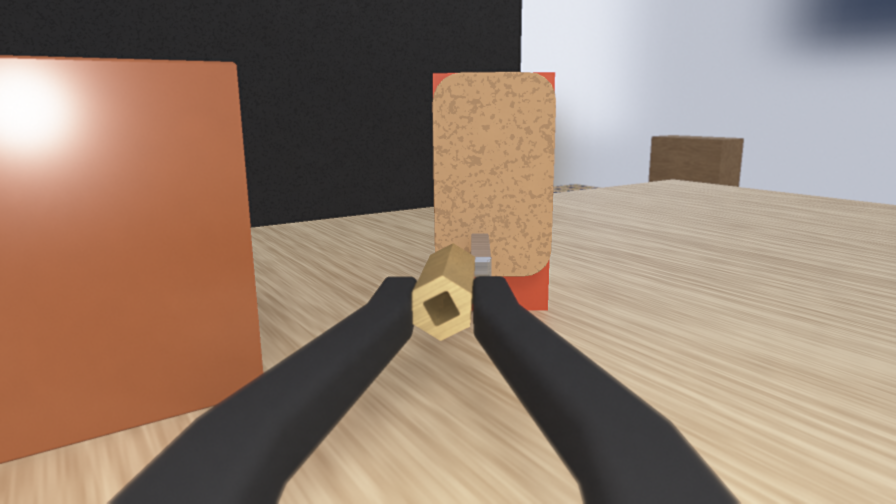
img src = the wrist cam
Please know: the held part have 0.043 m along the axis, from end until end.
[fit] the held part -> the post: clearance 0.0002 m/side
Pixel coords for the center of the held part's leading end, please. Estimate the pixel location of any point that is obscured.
(452, 268)

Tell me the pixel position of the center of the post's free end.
(481, 268)

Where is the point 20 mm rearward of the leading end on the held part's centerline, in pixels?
(448, 284)

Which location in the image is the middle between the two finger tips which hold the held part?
(445, 294)

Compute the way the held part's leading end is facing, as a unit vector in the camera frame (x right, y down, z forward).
[0.07, -0.19, 0.98]

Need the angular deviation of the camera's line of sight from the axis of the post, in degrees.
15

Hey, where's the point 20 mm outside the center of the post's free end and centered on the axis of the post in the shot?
(481, 287)

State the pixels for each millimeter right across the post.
3.3

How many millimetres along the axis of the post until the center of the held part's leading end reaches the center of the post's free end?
1.4 mm

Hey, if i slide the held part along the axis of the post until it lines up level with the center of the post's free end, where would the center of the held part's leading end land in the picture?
(452, 267)

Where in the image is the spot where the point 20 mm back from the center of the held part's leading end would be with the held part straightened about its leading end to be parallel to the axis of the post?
(449, 287)

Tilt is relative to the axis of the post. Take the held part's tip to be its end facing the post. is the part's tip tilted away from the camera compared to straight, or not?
yes

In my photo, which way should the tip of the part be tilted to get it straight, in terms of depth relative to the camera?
Toward the camera

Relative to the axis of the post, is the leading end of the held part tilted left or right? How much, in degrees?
1° right

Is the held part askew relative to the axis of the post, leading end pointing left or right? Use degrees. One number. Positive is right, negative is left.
1

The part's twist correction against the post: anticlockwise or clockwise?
The twist correction is clockwise.
